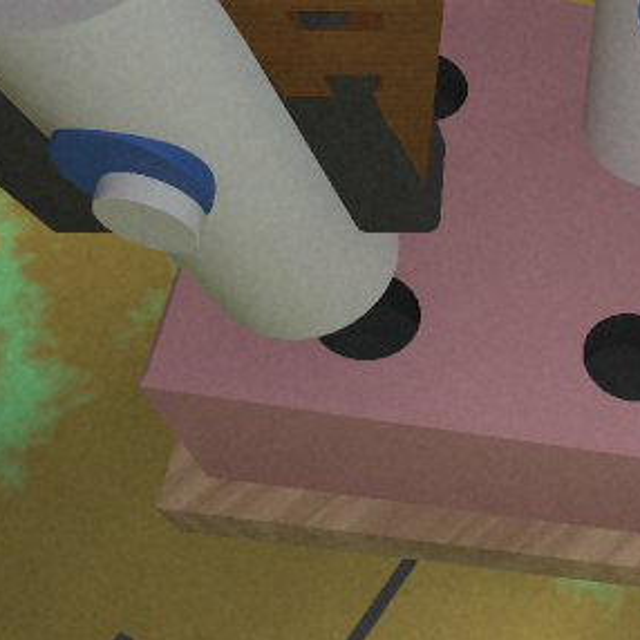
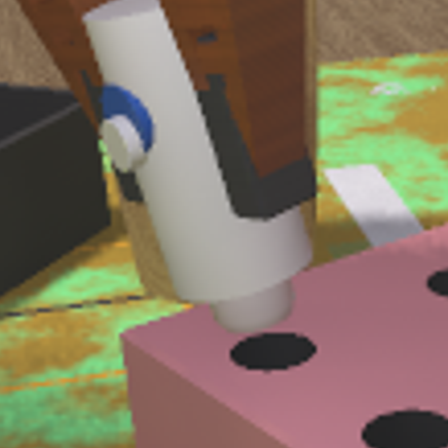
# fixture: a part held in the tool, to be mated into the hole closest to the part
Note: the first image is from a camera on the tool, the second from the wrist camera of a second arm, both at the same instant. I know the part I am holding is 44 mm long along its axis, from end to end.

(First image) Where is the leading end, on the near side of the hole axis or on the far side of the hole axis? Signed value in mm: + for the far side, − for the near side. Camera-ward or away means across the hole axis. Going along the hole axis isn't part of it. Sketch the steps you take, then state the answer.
The first image: leading end at [329, 287], hole at [366, 314]
The second image: leading end at [258, 318], hole at [273, 351]
Let g be the gap along the axis, d the offset away from the first image's camera, and s the offset to the right in the first image
s ≈ -3.0 mm
In the first image it looks 3.3 mm out along the axis: 0.57 g + 0.82 d + 0.02 s = 3.3
In the second image it looks 4.6 mm out along the axis: 0.9 g + 0.36 d - 0.25 s = 4.6
Solving: g = 3.7 mm, d = 1.6 mm
So: +1.6
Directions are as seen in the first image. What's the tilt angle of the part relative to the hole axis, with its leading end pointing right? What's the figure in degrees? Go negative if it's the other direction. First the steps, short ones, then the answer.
Leading end at [329, 287]
30 mm back along its center line: [171, 73]
If it were straight, that would be at [253, 39]
The difference has a component of 89.5 px left
At about 14.72 px/mm, that's 89.5 / 14.72 = 6.1 mm
Its upper end leans asin(6.1 / 30) = 12° that way, so its leading end points right
So: +12
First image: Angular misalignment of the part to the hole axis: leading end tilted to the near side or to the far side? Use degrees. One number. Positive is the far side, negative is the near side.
+3
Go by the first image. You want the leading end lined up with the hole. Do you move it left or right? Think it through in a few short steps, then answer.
Leading end at [329, 287], hole at [366, 314]
Gap along the axis ≈ 3.7 mm
Pushed straight in, it lands at [335, 307]
Its miss has a component of 28.1 px left
Scale that way ≈ 9.5 px/mm
Offset = 28.1 / 9.5 = 3.0 mm
So: right
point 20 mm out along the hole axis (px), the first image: [333, 183]
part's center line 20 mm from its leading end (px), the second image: [214, 178]
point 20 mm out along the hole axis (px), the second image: [260, 211]
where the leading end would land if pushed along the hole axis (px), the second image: [260, 342]
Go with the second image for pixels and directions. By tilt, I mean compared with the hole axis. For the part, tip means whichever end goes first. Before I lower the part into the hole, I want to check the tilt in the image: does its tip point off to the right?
Yes
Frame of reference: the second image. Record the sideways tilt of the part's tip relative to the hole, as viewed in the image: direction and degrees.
Right, 11°
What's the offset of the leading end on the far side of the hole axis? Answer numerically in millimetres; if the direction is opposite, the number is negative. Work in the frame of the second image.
+3.0
